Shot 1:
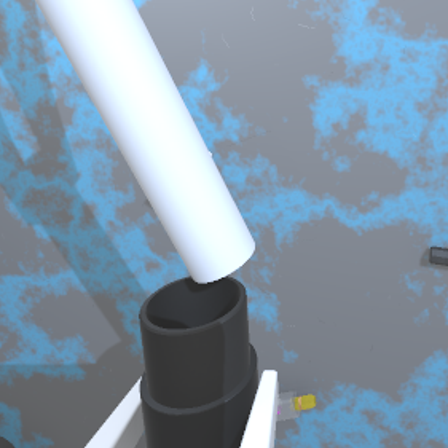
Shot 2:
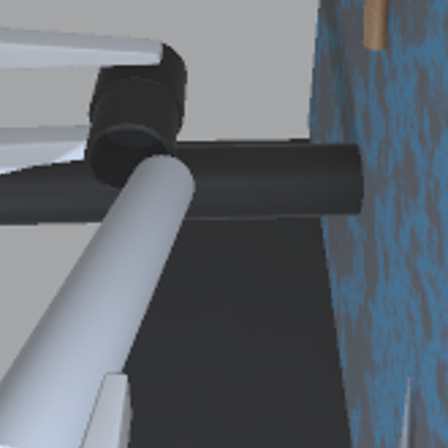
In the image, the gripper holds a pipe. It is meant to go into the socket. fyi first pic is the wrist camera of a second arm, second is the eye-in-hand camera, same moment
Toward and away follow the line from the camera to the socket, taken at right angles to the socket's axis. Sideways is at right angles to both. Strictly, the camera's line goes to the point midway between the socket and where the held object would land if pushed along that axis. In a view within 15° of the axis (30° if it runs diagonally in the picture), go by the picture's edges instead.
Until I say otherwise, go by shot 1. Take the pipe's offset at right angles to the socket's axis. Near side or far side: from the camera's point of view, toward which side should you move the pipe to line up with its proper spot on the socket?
Near side
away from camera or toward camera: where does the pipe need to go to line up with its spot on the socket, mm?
toward camera, 6.0 mm
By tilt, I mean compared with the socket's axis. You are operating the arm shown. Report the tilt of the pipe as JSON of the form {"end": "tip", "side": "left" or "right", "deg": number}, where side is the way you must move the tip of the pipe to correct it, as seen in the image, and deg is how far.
{"end": "tip", "side": "left", "deg": 21}
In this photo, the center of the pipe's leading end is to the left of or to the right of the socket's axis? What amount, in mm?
7.1 mm right
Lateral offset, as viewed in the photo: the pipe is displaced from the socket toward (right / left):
Right
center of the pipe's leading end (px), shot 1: (224, 259)
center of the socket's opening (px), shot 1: (194, 300)
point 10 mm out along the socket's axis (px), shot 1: (190, 258)
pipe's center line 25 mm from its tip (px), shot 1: (175, 168)
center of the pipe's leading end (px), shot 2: (162, 185)
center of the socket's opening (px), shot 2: (129, 160)
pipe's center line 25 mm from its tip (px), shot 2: (137, 233)
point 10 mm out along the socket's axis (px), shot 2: (124, 188)
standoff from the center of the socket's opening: 5.3 mm
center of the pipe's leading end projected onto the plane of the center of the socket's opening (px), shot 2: (164, 171)
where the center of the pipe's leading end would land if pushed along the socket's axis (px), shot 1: (225, 279)
